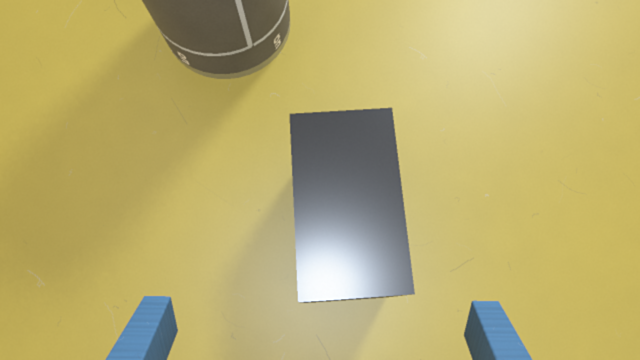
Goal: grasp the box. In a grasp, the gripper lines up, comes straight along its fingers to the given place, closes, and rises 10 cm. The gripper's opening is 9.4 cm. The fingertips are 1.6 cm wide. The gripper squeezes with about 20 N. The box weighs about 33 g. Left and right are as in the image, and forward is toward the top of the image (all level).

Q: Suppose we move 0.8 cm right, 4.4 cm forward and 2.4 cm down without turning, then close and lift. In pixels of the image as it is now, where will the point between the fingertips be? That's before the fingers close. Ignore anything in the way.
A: (339, 200)

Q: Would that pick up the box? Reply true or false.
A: true
